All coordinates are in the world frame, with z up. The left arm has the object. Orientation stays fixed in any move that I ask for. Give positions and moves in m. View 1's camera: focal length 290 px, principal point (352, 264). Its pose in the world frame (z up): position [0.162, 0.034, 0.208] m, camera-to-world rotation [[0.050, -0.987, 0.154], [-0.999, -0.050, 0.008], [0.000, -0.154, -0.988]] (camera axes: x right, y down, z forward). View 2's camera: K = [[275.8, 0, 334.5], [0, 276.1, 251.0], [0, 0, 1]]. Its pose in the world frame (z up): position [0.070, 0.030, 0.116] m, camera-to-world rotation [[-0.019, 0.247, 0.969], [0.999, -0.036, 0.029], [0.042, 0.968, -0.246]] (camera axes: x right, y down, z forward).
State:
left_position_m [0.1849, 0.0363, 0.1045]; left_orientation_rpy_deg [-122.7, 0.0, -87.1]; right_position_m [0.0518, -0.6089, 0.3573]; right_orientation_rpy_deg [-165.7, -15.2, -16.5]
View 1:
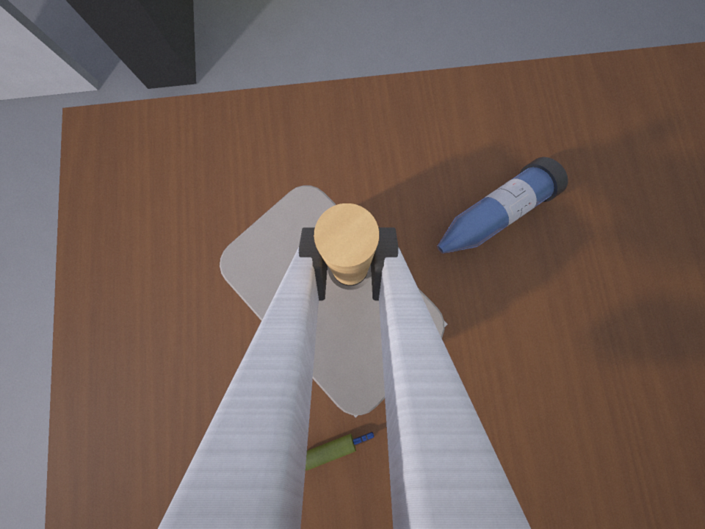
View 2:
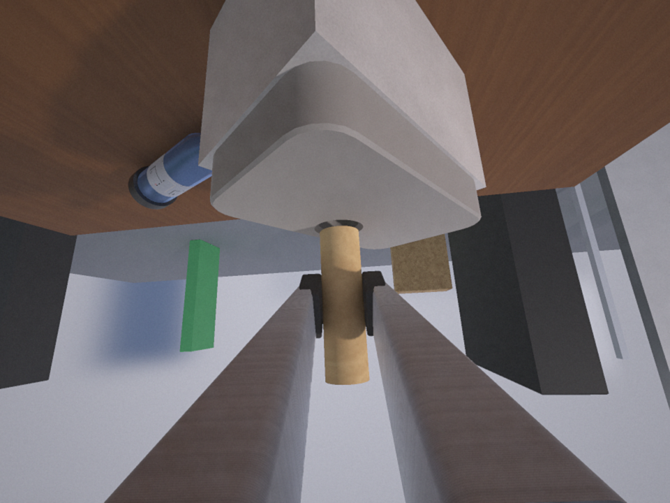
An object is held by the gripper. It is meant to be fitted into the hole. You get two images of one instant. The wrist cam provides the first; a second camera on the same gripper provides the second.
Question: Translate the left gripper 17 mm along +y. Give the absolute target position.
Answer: [0.1849, 0.0533, 0.1045]
